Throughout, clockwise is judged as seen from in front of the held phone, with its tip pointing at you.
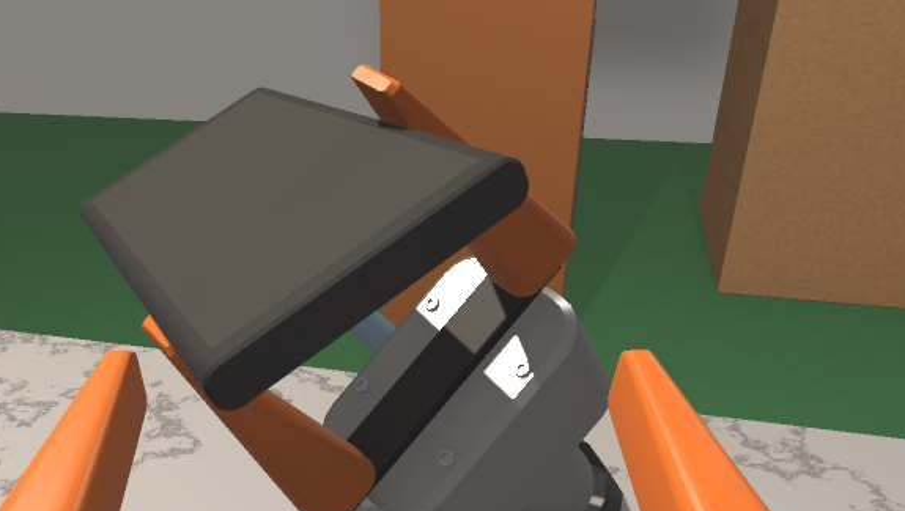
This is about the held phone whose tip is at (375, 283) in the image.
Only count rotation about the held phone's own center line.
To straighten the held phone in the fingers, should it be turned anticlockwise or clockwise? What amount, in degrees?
16 degrees anticlockwise

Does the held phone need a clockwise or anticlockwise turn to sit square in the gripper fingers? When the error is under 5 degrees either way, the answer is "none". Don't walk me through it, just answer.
Anticlockwise
